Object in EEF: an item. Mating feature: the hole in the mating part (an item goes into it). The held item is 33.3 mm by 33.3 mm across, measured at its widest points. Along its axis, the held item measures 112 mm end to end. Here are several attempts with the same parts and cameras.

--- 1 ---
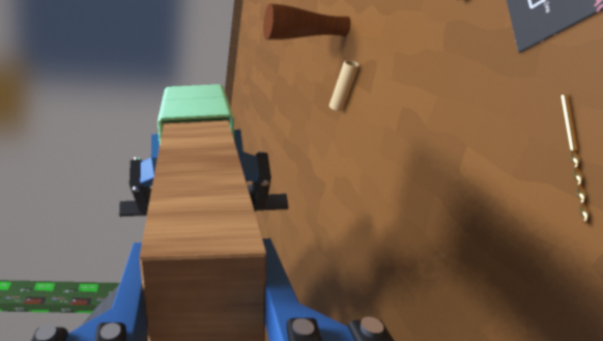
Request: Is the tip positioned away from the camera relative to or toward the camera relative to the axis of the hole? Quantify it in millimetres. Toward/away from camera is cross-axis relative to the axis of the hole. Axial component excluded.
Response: 0 mm
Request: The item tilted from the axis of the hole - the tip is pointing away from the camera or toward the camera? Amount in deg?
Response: 0 degrees
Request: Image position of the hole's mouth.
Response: (197, 151)
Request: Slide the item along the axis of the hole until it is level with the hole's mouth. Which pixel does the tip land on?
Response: (197, 151)
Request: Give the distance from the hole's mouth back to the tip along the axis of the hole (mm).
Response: 1 mm

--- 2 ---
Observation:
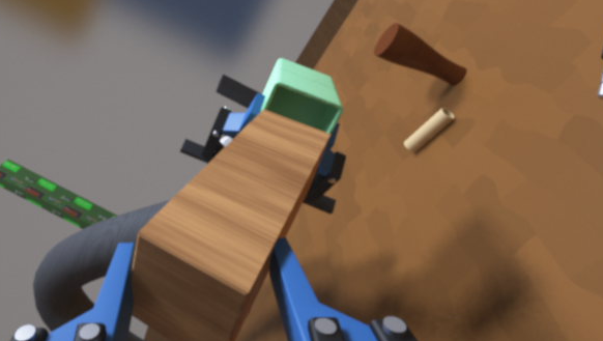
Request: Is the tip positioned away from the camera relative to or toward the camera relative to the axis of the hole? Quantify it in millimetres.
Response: away, 2 mm
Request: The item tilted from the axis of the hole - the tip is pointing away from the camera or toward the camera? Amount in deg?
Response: toward, 1 degree
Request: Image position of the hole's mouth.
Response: (294, 125)
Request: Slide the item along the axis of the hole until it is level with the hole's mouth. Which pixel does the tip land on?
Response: (286, 128)
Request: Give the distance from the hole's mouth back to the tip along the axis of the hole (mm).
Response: 31 mm

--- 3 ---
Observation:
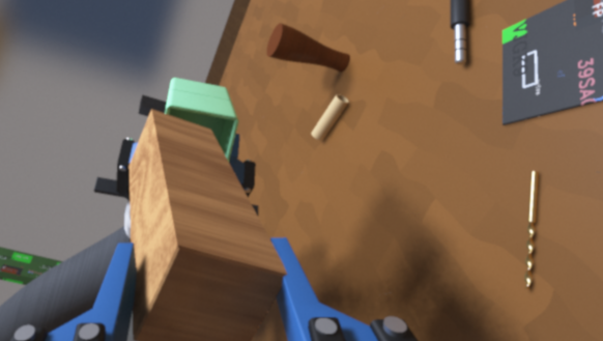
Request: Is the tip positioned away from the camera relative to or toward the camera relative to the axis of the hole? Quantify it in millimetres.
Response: toward, 1 mm
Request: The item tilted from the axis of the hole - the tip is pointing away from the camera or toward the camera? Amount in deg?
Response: toward, 2 degrees
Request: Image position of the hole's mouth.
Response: (195, 144)
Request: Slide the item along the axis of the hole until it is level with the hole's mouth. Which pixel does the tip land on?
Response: (170, 141)
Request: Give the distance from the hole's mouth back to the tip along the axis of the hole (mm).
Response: 8 mm

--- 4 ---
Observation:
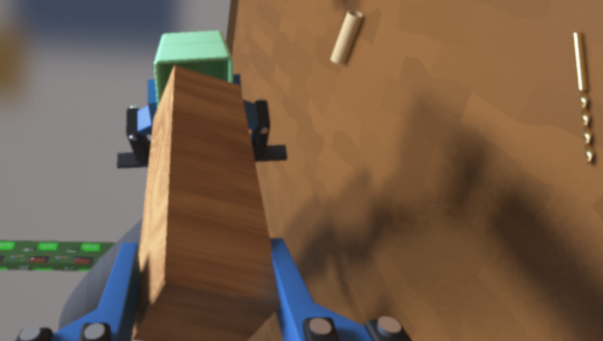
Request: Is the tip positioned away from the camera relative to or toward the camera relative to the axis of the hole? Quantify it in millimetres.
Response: 0 mm
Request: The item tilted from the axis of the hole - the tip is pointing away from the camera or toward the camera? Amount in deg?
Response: toward, 14 degrees
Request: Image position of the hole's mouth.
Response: (194, 95)
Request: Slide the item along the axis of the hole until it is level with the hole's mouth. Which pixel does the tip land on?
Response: (195, 95)
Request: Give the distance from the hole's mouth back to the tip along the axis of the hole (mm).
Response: 9 mm

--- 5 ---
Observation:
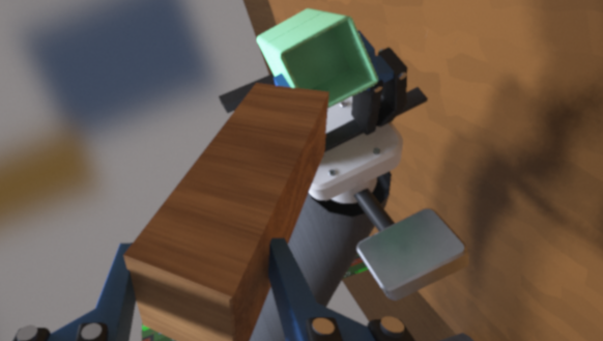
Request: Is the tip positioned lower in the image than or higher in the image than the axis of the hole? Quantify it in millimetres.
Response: lower, 20 mm
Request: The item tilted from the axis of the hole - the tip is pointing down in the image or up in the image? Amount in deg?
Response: up, 15 degrees
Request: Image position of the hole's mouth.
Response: (329, 68)
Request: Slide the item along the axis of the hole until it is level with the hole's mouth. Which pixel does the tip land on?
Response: (280, 104)
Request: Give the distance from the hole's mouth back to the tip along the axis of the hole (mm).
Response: 22 mm

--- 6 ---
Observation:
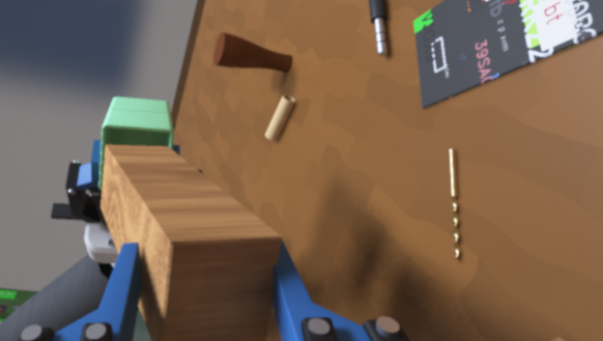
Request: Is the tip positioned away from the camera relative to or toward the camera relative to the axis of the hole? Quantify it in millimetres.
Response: away, 3 mm
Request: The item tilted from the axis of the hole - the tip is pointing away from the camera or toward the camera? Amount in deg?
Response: away, 7 degrees
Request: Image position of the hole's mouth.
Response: (136, 160)
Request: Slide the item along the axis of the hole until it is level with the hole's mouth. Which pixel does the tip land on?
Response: (135, 165)
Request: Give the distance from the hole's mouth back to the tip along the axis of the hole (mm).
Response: 14 mm
